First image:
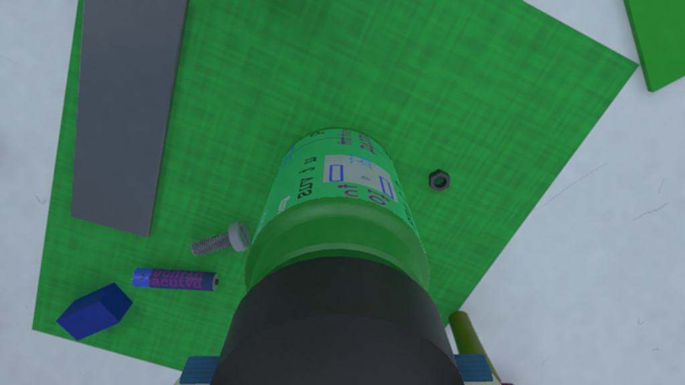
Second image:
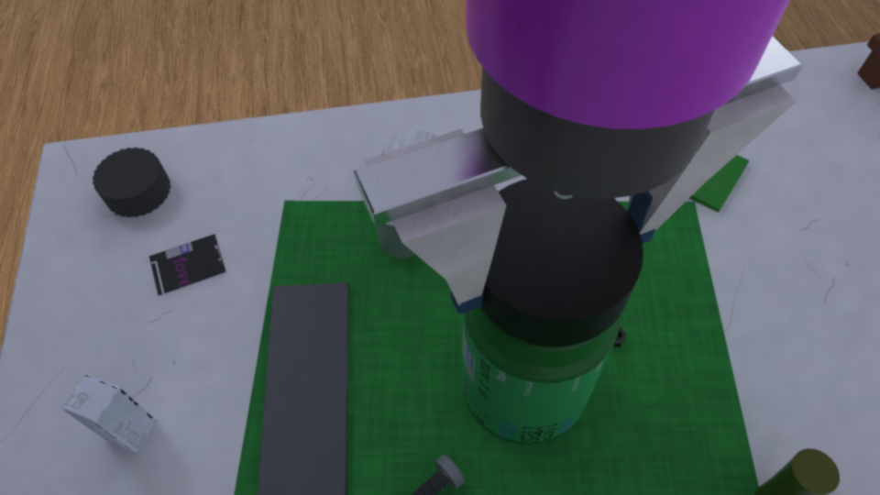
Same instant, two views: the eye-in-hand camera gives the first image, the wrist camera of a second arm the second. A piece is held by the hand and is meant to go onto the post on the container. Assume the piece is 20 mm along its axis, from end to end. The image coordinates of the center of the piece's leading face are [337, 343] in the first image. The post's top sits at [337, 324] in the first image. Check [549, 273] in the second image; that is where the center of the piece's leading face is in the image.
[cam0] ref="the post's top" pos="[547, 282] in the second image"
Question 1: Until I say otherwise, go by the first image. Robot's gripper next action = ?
It's lined up and straight, so guide it straight on.
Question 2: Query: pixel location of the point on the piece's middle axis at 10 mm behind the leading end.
[337, 374]
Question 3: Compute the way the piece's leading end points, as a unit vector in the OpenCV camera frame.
[-0.01, -0.43, 0.90]
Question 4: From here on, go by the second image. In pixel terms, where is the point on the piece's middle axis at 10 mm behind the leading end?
[552, 258]
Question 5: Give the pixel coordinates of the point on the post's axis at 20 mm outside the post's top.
[553, 254]
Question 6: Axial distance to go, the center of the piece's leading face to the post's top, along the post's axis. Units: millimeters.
7.0 mm
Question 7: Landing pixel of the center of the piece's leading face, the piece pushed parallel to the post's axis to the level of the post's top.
[547, 283]
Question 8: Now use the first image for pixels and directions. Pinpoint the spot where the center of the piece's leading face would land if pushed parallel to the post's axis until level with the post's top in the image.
[337, 324]
